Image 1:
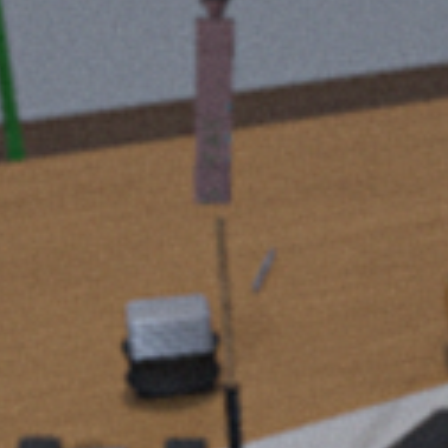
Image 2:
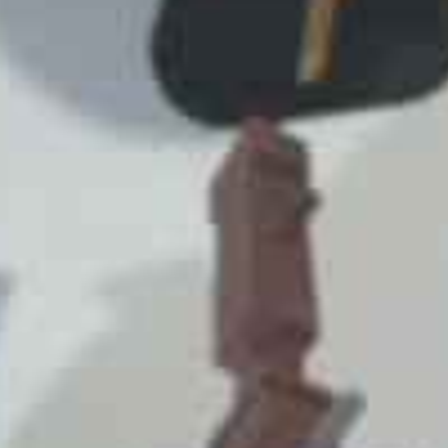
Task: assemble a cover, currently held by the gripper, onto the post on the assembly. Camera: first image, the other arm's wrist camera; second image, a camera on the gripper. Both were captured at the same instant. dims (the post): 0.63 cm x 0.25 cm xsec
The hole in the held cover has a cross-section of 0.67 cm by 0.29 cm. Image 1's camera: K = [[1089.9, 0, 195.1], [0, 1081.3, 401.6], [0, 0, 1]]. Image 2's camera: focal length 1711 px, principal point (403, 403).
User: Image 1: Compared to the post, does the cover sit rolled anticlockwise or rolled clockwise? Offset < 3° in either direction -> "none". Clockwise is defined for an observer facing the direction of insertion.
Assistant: Clockwise

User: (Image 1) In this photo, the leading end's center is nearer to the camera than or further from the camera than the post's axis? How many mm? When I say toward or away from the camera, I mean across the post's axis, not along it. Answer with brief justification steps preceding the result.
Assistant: Image 1: leading end at (212, 199), post at (219, 219)
Image 2: leading end at (258, 164), post at (313, 66)
Let g be the gap along the axis, d the offset away from image 1's camera, and s the offset to the right in image 1
s ≈ -1.4 mm
In image 1 it looks 5.1 mm out along the axis: 0.95 g + 0.3 d = 5.1
In image 2 it looks 13.8 mm out along the axis: 0.48 g - 0.82 d + 0.3 s = 13.8
Solving: g = 9.2 mm, d = -12.0 mm
Final answer: Nearer, 12.0 mm

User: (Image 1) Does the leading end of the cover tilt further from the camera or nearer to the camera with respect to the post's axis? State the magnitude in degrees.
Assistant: Nearer, 5°

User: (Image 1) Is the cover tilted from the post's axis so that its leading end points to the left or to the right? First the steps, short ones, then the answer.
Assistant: Leading end at (212, 199)
30 mm back along its center line: (214, 74)
If it were straight, that would be at (204, 76)
The difference has a component of 10.8 px to the right
At about 4.23 px/mm, that's 10.8 / 4.23 = 2.6 mm
Its back end leans asin(2.6 / 30) = 5° that way, so its leading end points to the left
Final answer: Left
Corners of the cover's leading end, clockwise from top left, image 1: (196, 193), (231, 194), (230, 204), (193, 203)
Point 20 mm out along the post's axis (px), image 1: (214, 143)
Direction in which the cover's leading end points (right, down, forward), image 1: [-0.01, 0.93, 0.38]
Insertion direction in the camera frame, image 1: [0.08, 0.89, 0.46]
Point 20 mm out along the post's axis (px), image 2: (302, 143)
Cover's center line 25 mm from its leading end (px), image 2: (262, 266)
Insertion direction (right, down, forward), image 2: [0.03, -0.64, 0.77]
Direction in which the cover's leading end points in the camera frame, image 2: [-0.09, -0.61, 0.79]
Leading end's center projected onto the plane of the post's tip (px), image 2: (264, 129)
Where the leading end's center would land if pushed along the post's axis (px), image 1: (215, 234)

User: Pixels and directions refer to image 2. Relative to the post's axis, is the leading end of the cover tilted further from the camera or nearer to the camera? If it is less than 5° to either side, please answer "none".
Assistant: none

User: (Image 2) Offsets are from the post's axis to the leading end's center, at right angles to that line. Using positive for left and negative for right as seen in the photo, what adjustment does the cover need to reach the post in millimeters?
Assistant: -5.2 mm

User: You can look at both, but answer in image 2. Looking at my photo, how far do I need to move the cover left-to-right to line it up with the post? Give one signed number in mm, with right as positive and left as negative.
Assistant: +5.2 mm
